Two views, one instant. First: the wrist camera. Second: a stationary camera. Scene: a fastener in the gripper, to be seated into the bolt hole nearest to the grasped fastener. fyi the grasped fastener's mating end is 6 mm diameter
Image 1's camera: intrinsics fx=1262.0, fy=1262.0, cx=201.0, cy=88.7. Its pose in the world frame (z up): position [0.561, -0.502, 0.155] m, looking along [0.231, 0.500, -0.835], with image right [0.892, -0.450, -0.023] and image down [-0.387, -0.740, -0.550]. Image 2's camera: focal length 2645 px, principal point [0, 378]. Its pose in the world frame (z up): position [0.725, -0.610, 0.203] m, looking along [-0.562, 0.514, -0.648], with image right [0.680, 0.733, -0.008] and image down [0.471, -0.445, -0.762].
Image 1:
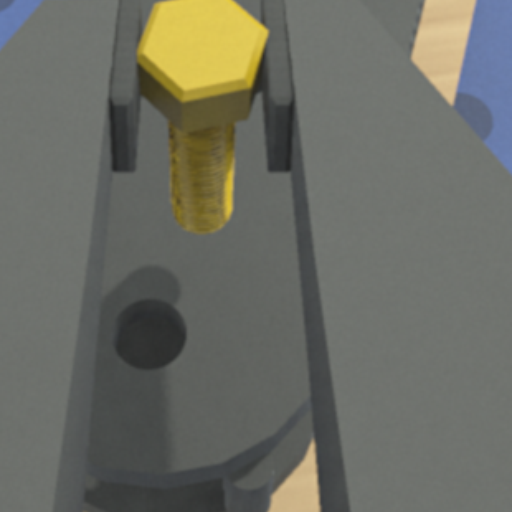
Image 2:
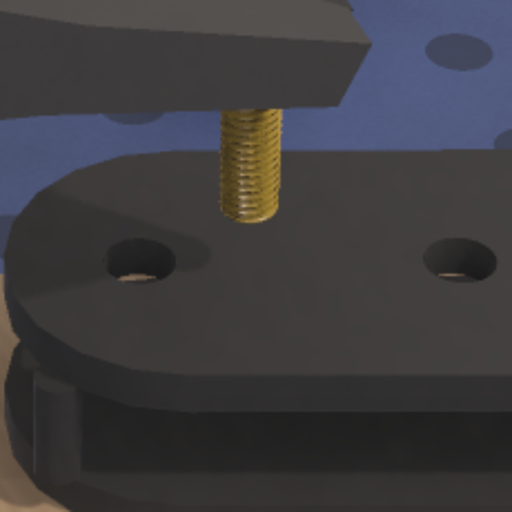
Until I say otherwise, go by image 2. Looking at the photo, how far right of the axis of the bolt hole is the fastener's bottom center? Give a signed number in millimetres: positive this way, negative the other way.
10.8
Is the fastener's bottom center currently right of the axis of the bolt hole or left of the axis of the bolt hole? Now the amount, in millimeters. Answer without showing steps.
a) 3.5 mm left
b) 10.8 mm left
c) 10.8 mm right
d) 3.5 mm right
c
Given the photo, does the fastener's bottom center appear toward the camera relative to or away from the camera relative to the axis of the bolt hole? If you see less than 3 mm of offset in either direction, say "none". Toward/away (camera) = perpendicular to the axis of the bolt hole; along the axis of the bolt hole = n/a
none
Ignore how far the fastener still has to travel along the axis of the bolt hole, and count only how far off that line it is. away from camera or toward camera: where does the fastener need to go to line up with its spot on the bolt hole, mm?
away from camera, 1.7 mm
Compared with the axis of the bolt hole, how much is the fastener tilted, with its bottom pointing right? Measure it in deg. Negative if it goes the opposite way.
2.0
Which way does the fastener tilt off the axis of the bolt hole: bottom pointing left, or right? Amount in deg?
Right, 2.0 degrees
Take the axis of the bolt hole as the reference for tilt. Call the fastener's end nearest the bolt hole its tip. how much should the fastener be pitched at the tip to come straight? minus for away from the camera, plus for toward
+2.2°
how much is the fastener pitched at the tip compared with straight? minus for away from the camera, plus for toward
-2.2°
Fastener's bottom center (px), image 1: [201, 208]
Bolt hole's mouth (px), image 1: [149, 333]
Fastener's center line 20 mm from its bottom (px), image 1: [201, 107]
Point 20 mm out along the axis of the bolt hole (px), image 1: [136, 244]
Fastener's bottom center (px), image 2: [248, 206]
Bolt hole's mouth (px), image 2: [139, 260]
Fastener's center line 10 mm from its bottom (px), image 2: [250, 125]
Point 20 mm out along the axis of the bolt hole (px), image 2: [145, 99]
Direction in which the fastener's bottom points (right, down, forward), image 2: [0.05, 0.74, 0.67]
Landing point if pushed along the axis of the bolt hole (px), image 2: [244, 276]
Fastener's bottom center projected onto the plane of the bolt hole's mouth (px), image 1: [203, 248]
